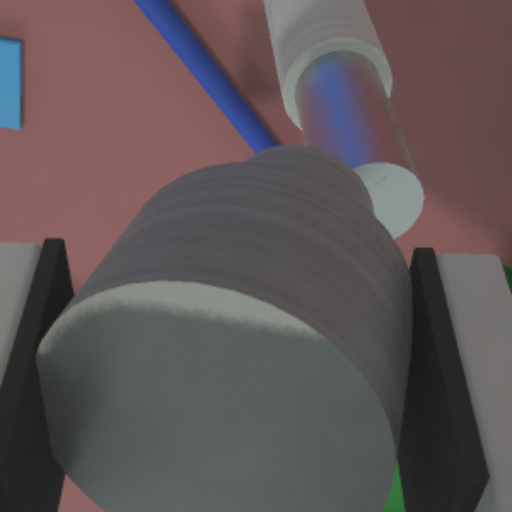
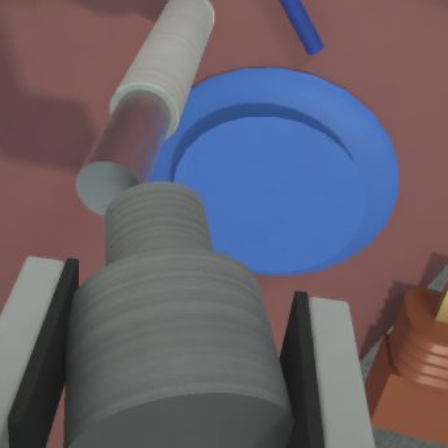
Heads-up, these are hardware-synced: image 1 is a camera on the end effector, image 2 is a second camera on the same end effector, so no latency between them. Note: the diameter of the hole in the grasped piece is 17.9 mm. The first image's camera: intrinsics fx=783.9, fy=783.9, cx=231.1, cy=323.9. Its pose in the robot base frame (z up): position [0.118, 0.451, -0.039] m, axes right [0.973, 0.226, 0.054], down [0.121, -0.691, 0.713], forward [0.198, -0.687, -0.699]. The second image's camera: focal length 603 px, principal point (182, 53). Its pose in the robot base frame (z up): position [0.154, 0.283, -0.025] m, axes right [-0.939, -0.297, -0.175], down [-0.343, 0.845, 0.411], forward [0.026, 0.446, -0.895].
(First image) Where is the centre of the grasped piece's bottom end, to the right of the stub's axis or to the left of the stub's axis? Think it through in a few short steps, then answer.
Leading end at (297, 216), stub at (371, 206)
Gap along the axis ≈ 4.1 mm
Pushed straight on, it lands at (294, 200)
Its miss has a component of 73.3 px to the left
Scale that way ≈ 6.32 px/mm
Offset = 73.3 / 6.32 = 11.6 mm
=> left

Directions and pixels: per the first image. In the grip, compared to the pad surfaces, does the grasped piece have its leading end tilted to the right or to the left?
right

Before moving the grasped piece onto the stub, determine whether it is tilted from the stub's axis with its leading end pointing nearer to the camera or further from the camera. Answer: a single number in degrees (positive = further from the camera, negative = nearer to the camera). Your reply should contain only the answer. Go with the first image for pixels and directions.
14

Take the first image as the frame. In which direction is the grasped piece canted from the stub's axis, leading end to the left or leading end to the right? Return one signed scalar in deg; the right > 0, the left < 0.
15

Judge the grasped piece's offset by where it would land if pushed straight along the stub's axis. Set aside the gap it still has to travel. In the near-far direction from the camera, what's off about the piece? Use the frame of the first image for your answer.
It's too near the camera.

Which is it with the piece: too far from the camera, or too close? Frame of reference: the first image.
Too close to the camera, 5.2 mm.
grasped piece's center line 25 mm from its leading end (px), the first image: (260, 305)
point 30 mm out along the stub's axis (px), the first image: (411, 342)
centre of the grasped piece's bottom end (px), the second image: (154, 216)
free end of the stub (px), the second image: (108, 190)
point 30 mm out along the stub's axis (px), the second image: (65, 282)
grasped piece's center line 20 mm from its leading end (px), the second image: (163, 291)
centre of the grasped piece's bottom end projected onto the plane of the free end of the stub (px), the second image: (158, 204)
